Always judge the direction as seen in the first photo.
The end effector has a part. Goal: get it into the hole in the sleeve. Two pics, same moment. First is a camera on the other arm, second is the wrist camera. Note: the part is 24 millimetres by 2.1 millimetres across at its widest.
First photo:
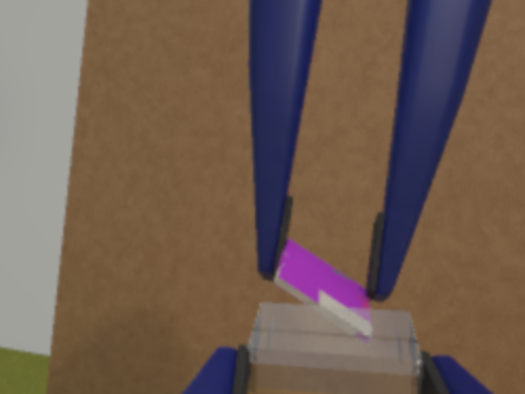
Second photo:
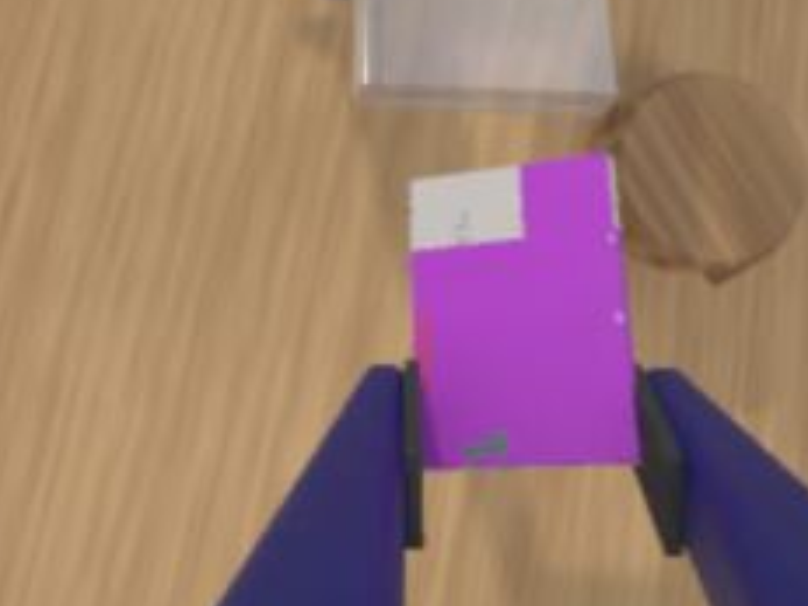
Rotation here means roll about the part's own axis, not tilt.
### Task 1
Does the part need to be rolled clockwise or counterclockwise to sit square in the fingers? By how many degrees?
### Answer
24° counterclockwise
